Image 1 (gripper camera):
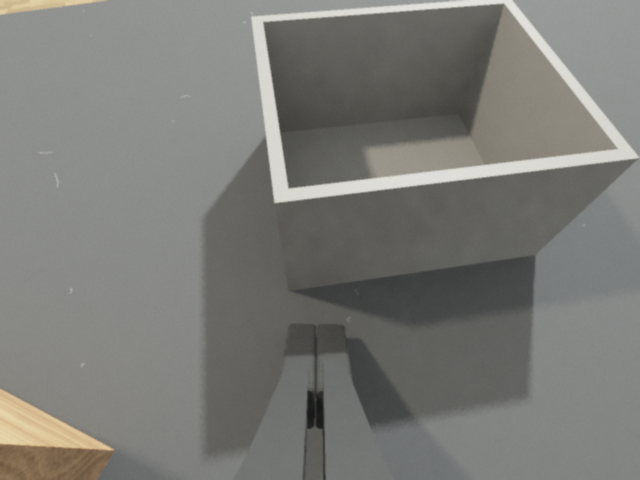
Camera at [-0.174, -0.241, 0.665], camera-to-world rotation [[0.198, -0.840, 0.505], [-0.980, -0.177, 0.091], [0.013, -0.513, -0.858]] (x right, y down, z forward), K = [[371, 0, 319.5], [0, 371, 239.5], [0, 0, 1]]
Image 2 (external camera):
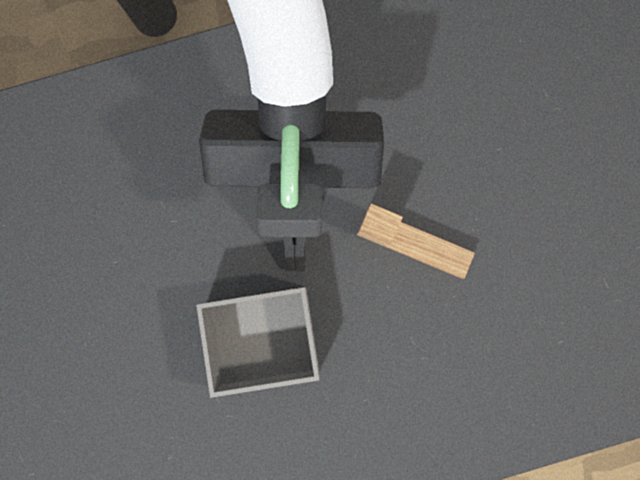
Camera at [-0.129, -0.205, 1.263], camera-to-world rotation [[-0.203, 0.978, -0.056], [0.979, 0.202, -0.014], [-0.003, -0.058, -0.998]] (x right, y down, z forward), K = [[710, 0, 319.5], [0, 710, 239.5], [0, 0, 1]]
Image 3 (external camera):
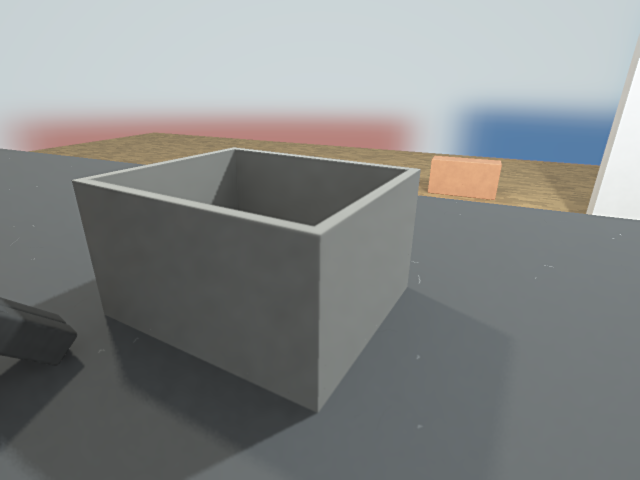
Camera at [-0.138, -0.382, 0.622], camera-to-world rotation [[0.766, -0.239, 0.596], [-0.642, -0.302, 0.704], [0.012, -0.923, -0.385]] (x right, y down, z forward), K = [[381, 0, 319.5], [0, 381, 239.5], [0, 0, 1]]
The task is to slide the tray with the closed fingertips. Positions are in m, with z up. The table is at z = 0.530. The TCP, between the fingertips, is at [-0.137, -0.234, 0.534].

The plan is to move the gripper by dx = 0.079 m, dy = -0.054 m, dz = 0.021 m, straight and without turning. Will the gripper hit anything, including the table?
Yes
